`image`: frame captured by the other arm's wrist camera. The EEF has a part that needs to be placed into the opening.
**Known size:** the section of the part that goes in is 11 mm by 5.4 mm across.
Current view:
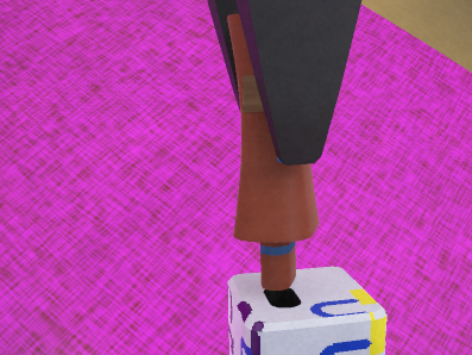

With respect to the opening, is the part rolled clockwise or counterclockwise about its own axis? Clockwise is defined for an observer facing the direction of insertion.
clockwise
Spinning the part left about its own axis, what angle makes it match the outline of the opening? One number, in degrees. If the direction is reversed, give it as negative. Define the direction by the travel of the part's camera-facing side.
-23
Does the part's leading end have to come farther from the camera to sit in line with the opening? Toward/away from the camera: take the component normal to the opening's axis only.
no
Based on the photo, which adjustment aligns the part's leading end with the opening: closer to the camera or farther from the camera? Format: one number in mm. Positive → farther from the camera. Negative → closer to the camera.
-2.1
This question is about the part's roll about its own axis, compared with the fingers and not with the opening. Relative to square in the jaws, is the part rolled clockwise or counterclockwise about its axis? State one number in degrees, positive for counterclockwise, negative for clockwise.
-23
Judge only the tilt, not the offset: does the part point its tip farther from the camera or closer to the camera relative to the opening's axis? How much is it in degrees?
closer, 2 deg
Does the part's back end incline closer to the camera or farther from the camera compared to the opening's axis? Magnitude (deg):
farther, 2 deg
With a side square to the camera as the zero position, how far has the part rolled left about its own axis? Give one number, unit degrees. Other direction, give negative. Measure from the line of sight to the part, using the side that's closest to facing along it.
11
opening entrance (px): (281, 296)
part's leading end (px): (279, 282)
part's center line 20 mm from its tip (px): (276, 174)
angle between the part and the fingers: 3 deg
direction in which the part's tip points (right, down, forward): [0.03, 1.00, 0.07]
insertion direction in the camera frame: [0.02, 0.99, 0.11]
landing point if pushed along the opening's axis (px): (279, 292)
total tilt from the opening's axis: 2 deg
